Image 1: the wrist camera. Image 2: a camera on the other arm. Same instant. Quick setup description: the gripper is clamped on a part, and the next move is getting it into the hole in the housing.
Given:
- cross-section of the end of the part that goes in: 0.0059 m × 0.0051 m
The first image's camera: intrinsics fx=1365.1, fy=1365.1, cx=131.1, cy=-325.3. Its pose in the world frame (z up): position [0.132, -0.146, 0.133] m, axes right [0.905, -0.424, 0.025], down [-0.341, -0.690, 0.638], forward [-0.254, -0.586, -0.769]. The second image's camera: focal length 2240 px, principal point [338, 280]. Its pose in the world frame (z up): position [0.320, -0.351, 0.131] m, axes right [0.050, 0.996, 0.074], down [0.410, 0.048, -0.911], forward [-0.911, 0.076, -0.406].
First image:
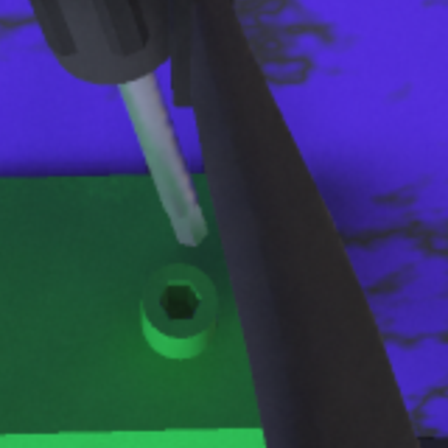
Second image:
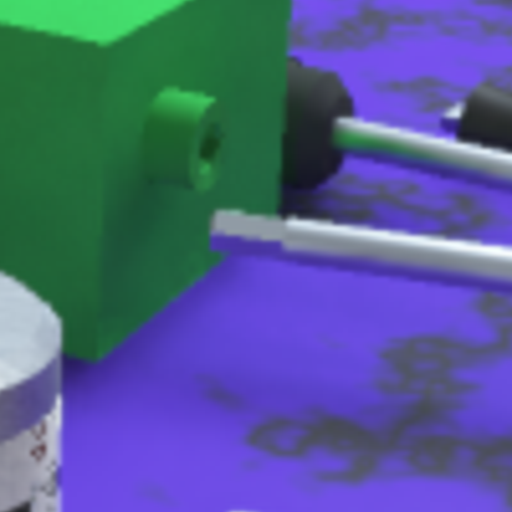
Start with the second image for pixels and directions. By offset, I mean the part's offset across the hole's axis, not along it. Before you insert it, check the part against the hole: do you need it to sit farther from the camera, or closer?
Closer
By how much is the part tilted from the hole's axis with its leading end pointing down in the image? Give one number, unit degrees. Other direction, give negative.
5
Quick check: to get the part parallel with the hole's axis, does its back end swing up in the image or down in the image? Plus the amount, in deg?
down, 5 degrees
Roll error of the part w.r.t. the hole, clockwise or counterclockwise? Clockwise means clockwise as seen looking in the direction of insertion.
clockwise
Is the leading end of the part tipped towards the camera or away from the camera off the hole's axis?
towards
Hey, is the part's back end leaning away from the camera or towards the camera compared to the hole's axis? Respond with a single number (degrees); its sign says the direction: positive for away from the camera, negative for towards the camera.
11
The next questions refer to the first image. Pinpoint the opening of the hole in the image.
[179, 300]
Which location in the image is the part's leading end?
[191, 231]
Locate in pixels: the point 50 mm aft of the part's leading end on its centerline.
[129, 58]
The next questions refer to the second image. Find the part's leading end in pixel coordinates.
[212, 230]
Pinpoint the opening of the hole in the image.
[210, 145]
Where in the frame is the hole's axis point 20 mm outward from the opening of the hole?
[354, 177]
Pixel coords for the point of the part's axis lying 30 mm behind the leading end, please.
[441, 261]
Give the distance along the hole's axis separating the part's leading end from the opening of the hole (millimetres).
2.1 mm
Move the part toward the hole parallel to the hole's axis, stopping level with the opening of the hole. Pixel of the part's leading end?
[198, 226]
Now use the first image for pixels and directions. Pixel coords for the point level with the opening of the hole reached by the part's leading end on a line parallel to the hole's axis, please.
[191, 237]
